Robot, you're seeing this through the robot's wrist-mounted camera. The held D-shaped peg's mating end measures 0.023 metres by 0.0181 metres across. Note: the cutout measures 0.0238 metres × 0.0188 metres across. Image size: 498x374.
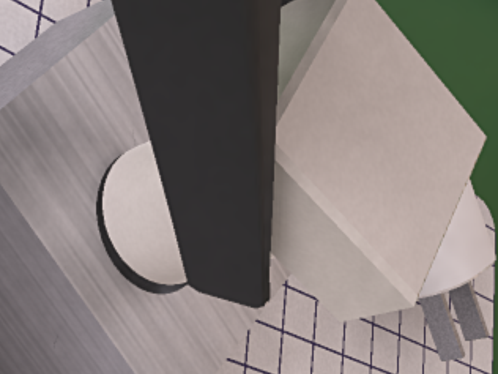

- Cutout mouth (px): [153, 221]
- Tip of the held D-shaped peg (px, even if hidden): [159, 215]
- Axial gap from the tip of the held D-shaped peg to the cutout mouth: 1.3 mm
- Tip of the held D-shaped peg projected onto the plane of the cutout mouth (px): [154, 216]
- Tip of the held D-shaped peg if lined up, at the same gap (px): [159, 220]
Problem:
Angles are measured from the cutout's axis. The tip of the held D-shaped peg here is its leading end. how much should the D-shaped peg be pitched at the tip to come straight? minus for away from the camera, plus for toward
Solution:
+6°
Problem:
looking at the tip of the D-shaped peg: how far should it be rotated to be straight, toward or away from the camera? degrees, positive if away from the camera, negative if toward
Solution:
-6°
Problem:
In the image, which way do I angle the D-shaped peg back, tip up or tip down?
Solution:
Tip up
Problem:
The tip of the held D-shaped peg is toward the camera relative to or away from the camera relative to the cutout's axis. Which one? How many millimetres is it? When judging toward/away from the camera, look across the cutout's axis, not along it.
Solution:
0.5 mm away
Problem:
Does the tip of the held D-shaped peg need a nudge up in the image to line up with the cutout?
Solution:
No
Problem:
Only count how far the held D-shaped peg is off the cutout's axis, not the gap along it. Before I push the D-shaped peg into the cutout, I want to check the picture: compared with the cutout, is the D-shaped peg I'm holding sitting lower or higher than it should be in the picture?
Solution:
higher
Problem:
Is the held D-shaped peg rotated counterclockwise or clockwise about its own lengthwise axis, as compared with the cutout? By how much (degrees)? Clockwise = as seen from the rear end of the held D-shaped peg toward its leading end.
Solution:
12° counterclockwise
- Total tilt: 6°
